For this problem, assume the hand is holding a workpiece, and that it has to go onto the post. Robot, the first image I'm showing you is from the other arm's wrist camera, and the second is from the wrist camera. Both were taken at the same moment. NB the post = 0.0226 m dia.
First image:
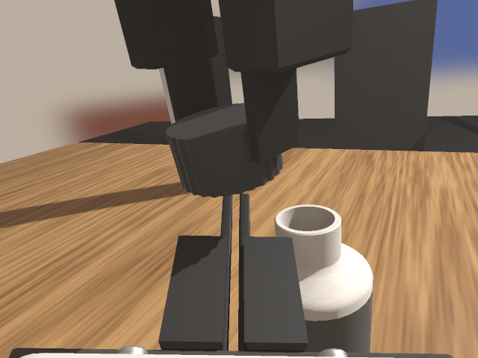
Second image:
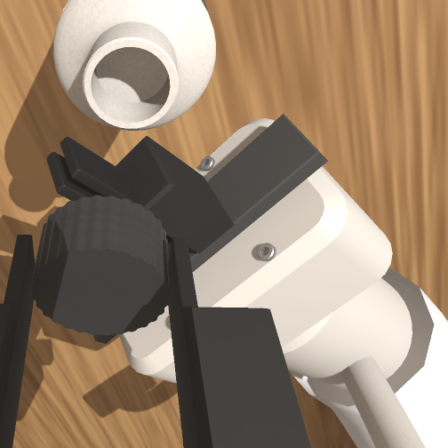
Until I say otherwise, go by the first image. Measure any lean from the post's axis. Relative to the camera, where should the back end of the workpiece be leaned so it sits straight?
Away from the camera
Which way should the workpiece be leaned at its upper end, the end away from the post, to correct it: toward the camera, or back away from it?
Back away from it
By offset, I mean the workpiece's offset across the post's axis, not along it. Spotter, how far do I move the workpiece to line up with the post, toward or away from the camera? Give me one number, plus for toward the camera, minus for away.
-16.8 mm
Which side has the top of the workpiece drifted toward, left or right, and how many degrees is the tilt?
Left, 4°
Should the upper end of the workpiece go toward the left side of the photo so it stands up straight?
No
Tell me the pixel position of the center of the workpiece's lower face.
(231, 170)
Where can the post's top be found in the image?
(307, 217)
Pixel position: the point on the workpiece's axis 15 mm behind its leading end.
(220, 118)
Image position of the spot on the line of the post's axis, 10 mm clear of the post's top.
(306, 191)
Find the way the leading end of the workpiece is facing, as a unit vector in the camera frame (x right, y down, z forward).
[0.19, 0.88, 0.44]
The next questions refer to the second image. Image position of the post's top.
(130, 86)
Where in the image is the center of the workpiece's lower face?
(103, 242)
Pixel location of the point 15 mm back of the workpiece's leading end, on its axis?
(100, 295)
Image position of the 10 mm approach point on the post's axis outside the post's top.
(128, 103)
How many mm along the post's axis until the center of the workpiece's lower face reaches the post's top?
24.8 mm
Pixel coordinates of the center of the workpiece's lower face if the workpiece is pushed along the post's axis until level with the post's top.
(111, 184)
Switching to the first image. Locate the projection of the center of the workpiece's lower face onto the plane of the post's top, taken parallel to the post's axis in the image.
(241, 247)
